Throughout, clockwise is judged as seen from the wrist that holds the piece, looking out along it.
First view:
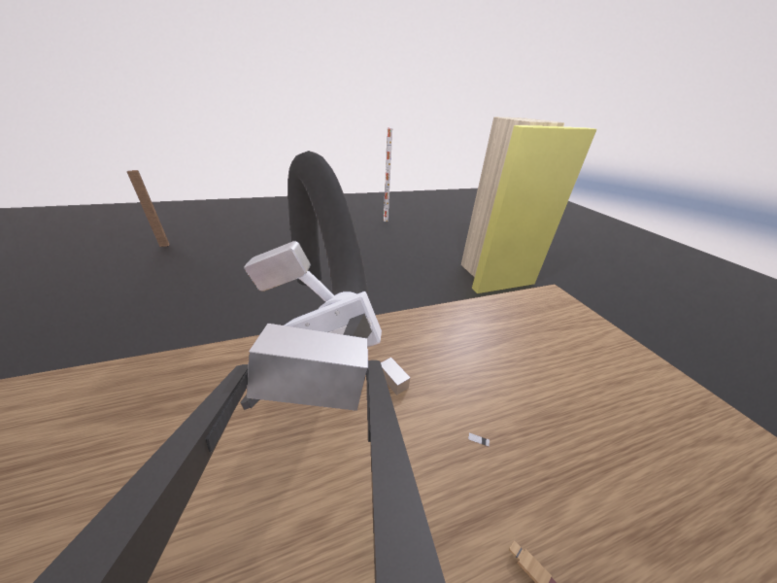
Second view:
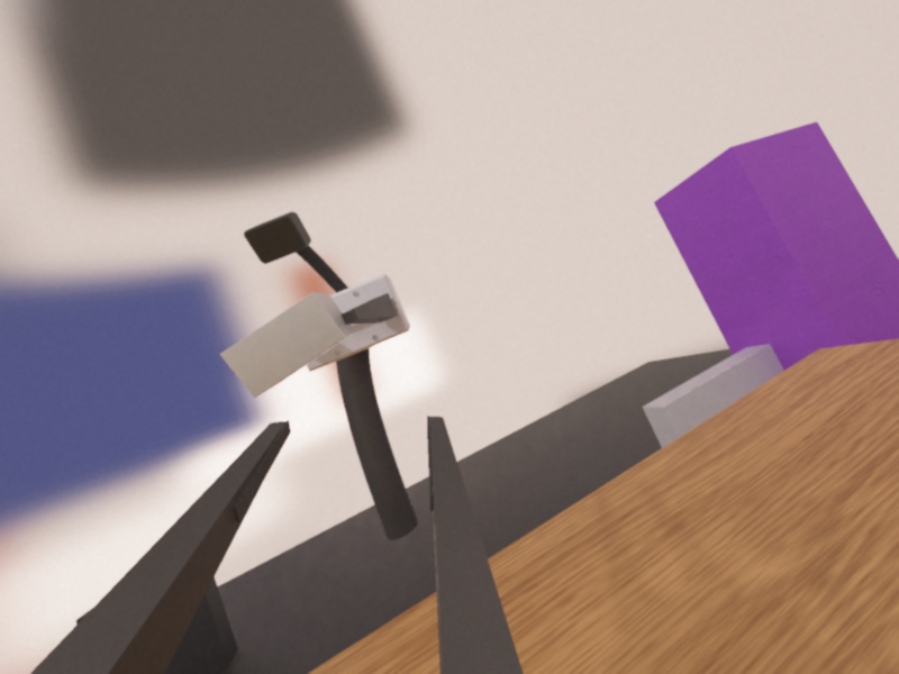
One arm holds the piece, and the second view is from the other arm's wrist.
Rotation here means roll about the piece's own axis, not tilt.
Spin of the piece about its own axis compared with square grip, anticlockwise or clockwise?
clockwise
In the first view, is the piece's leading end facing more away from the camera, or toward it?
away
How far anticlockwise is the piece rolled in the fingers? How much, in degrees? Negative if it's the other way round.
-12
